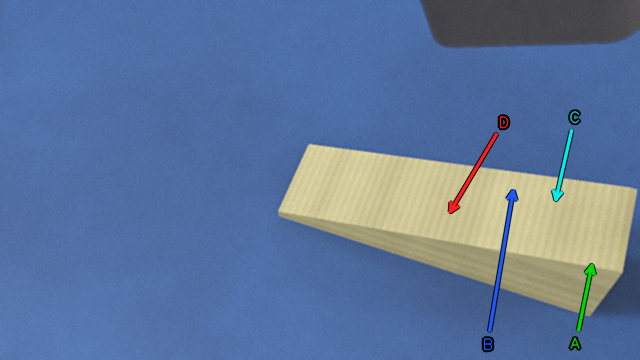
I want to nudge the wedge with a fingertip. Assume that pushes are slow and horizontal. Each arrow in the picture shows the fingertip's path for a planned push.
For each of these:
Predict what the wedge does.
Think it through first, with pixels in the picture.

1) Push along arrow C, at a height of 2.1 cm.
Center of mass: [488, 224]
Path: [571, 130] to [555, 199]
Looking along the push, its line passes 1.7 cm left of the center of mass.
Pushing on the left turns it clockwise.
Answer: It slides, and turns clockwise by about 15° (seen from above).
